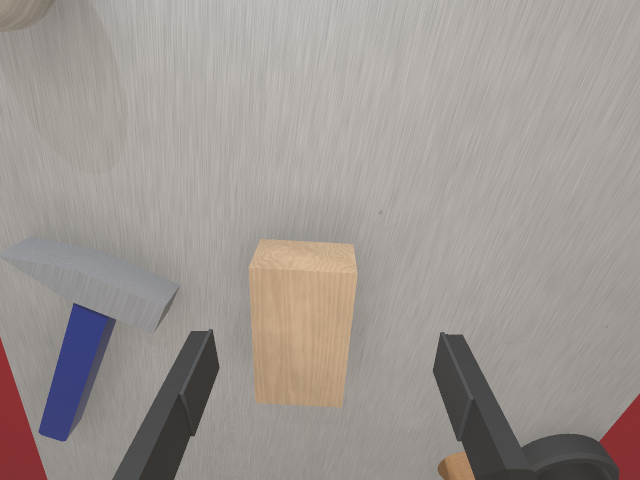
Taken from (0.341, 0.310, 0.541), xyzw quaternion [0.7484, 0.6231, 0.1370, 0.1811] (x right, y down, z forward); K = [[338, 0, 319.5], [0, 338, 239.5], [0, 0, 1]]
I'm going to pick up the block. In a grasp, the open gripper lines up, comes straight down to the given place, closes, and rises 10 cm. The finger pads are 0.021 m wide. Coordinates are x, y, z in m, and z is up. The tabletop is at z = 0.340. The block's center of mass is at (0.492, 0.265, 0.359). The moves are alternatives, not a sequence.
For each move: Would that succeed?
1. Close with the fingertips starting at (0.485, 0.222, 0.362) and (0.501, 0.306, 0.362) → Yes.
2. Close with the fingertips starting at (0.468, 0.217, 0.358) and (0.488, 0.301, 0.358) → Yes.
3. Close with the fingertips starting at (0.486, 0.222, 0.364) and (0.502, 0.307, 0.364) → Yes.
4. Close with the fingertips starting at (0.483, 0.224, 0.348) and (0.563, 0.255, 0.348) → No.
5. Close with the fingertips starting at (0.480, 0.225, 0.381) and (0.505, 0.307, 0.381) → No.
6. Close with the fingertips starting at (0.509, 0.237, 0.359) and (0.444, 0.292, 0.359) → No.
